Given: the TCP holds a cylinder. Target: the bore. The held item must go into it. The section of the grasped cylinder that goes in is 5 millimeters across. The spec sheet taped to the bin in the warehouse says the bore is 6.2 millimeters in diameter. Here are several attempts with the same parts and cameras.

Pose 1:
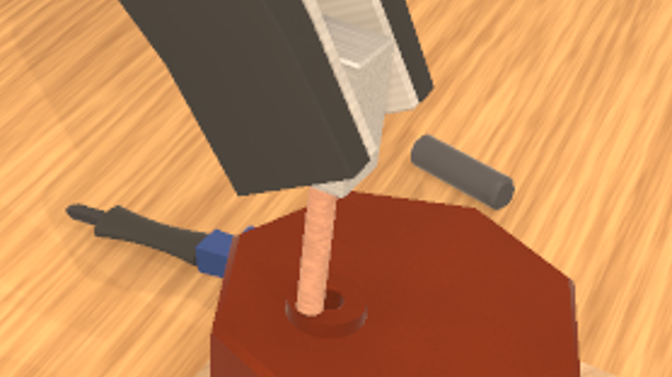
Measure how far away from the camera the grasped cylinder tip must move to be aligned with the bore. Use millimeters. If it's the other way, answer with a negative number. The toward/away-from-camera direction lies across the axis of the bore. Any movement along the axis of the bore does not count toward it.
4.5
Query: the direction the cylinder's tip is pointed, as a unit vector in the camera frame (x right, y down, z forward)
[-0.18, 0.74, 0.65]
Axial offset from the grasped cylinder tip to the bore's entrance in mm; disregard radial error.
0.5 mm

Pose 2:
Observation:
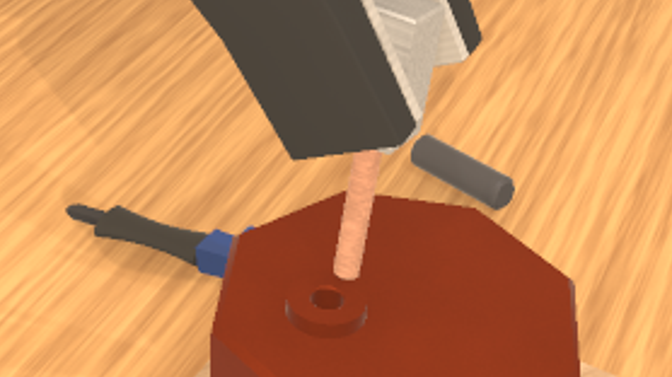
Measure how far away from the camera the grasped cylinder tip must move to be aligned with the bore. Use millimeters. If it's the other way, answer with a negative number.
-6.8
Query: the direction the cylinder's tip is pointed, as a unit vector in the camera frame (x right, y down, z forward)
[-0.22, 0.79, 0.57]
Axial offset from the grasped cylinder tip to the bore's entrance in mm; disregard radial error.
0.5 mm
